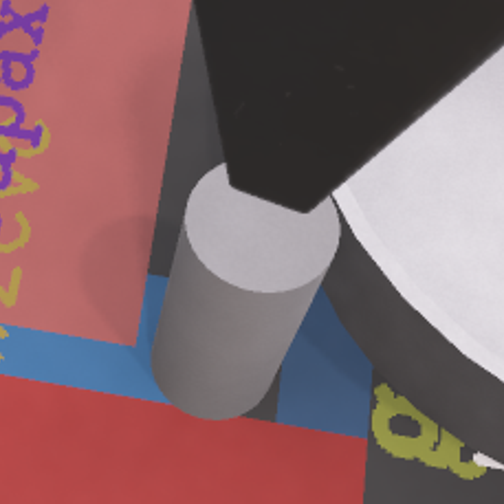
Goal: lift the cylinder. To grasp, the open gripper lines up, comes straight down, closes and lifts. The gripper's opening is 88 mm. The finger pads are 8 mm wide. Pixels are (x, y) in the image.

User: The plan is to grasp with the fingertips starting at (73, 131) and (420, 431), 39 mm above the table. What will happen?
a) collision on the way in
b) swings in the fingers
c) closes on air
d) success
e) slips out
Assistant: d
